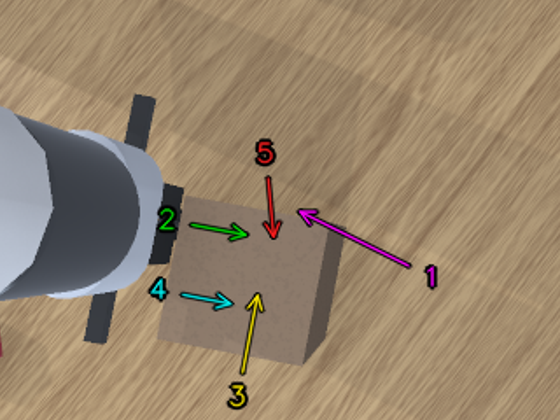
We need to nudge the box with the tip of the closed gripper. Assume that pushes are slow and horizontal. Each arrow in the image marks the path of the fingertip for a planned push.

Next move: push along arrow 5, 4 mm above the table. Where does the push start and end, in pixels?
From [268, 178] to [273, 236]

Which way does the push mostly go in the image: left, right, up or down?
down

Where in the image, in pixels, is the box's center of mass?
[263, 275]

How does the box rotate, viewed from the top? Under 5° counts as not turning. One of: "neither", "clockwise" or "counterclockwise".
neither
